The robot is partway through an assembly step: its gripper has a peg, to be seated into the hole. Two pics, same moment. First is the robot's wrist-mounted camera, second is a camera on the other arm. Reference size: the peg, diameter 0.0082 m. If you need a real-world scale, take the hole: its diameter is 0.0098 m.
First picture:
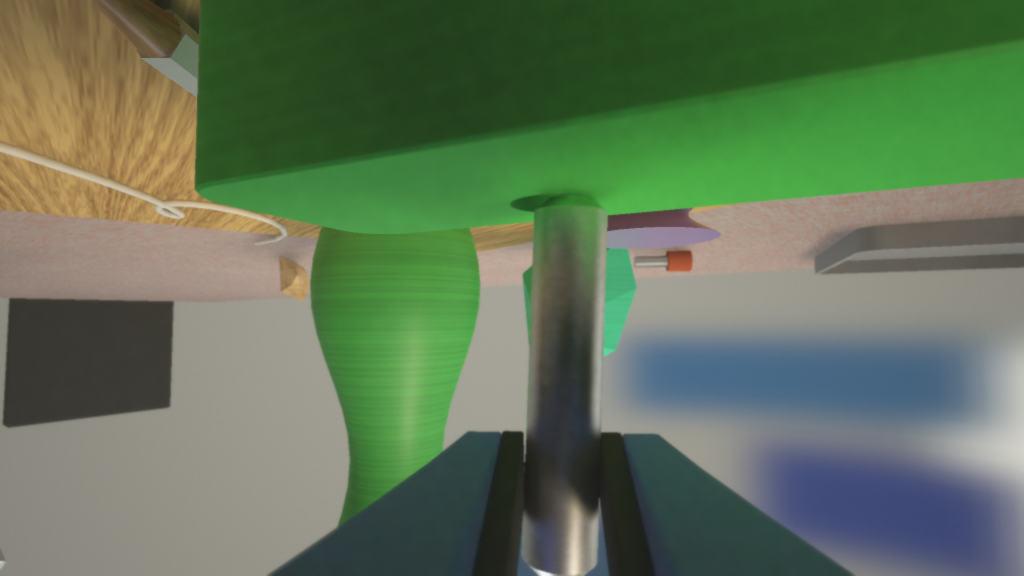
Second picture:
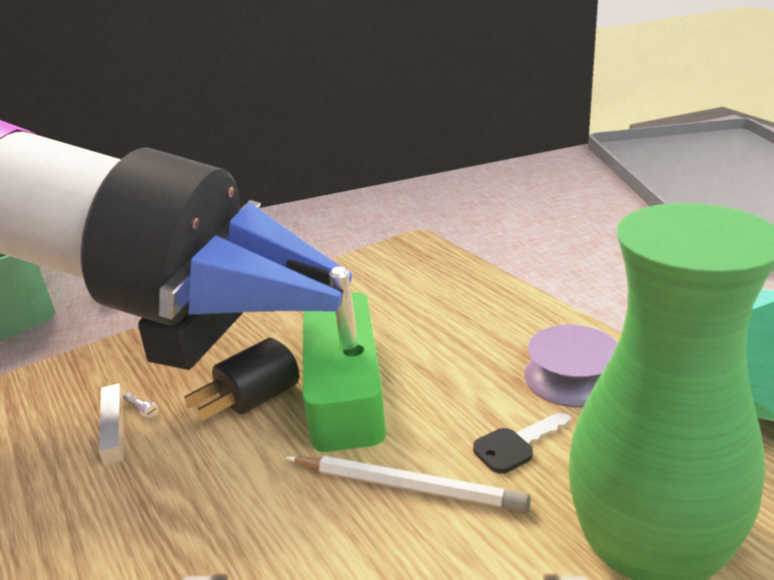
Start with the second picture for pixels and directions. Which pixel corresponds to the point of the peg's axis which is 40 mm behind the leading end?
(338, 271)
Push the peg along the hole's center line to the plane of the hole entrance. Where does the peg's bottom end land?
(349, 347)
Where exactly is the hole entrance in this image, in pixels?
(353, 350)
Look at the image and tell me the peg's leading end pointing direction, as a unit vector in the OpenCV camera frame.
[0.08, 0.84, 0.53]
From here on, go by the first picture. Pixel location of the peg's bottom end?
(571, 200)
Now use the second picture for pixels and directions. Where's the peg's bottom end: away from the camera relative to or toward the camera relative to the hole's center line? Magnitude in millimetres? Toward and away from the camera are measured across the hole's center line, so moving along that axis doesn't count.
away, 3.1 mm
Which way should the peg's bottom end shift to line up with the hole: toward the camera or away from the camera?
toward
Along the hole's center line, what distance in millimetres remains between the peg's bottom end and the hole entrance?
0.3 mm
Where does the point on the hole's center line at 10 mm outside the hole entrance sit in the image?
(351, 331)
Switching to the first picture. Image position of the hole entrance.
(550, 204)
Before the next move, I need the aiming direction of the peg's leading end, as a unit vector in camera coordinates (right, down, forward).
[0.04, -1.00, 0.05]
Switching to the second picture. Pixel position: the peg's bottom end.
(349, 346)
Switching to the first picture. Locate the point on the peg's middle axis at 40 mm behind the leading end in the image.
(559, 563)
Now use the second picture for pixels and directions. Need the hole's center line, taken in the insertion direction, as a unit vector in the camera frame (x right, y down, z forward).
[0.08, 0.87, 0.49]
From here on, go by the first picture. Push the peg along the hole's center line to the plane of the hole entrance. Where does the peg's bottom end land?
(571, 198)
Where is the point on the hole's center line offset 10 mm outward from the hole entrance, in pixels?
(551, 288)
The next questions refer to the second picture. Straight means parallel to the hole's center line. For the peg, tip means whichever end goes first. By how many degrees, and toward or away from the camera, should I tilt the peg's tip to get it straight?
3 degrees, toward the camera.
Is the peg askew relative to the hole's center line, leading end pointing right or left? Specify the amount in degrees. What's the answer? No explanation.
0°
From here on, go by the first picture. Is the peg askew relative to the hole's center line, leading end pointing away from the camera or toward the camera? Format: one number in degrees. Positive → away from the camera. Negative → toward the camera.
0
